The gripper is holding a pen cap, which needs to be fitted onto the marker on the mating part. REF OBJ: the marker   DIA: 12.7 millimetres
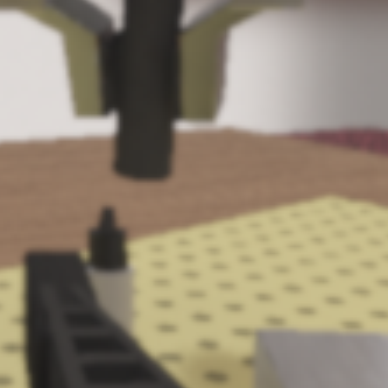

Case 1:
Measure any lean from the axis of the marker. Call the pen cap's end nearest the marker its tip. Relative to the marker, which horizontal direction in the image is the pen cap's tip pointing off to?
Left
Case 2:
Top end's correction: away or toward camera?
away
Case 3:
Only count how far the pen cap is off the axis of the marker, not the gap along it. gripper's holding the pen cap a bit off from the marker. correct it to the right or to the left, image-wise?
to the left
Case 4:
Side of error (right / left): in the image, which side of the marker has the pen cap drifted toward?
Right
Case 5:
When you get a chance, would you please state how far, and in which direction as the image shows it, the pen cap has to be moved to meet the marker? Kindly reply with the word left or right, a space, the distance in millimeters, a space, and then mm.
left 9.7 mm
